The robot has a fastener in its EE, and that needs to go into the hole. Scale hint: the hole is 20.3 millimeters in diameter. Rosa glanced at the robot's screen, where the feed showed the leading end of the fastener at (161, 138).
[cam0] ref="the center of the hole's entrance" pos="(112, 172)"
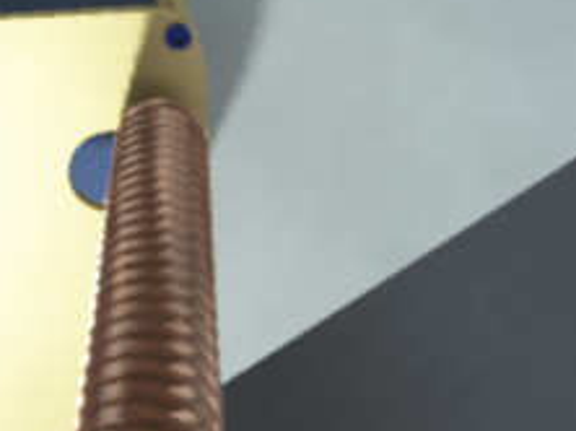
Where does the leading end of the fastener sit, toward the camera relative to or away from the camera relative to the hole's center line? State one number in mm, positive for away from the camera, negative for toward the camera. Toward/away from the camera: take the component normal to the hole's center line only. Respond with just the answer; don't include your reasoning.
-9.0
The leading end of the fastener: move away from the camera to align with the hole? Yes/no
Yes
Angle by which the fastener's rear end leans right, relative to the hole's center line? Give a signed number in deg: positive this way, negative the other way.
-7
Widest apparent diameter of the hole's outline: 92 px
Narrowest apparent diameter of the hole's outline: 83 px
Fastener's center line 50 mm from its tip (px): (152, 340)
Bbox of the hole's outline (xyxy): [66, 130, 159, 213]
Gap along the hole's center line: 2.9 mm
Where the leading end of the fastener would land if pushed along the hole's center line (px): (160, 129)
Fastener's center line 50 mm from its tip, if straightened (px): (195, 340)
